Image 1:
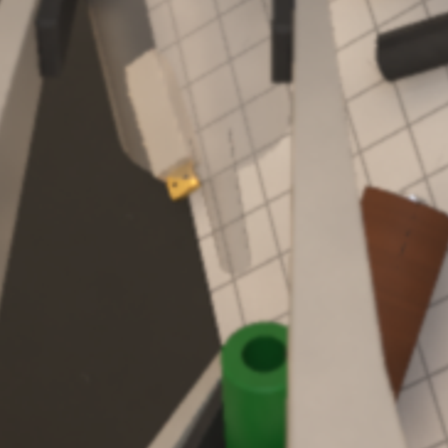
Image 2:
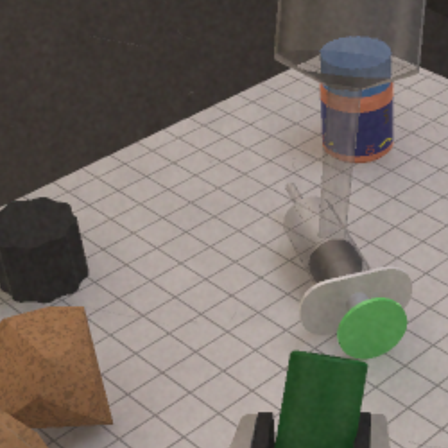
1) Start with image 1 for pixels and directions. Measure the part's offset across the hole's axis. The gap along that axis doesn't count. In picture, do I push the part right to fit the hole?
Yes
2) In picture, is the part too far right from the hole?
No
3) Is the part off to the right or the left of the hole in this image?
The left
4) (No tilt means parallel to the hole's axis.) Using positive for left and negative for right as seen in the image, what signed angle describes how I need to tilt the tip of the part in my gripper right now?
5.7°
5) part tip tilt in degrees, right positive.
5.7
